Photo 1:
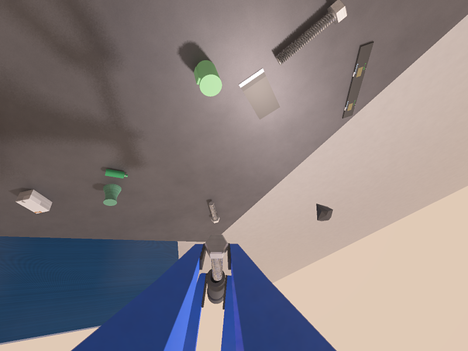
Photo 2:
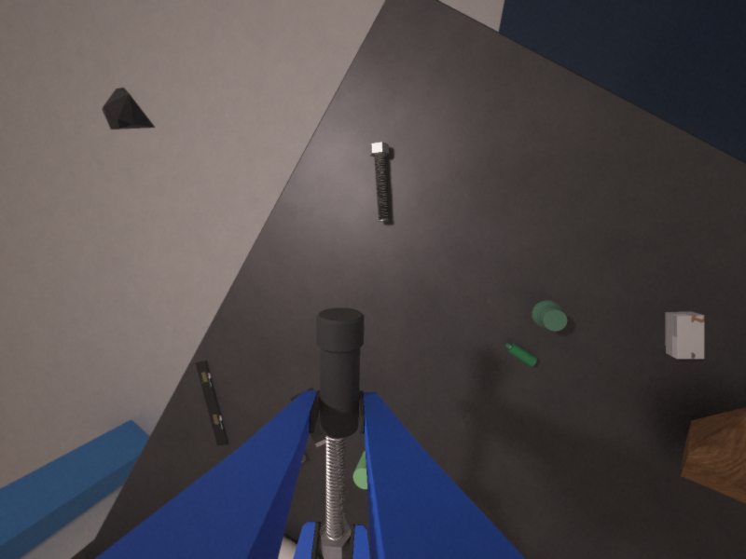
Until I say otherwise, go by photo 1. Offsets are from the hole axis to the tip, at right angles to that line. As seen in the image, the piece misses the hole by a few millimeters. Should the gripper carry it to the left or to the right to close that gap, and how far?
To the left, 1.6 mm
